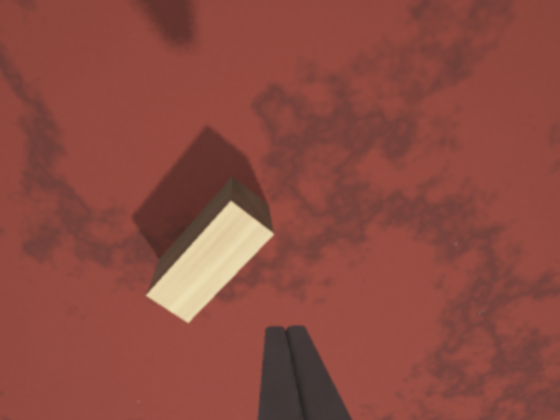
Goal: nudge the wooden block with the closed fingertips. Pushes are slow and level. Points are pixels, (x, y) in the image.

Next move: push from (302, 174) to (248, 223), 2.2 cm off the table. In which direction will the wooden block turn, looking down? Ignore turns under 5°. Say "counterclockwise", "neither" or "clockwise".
neither
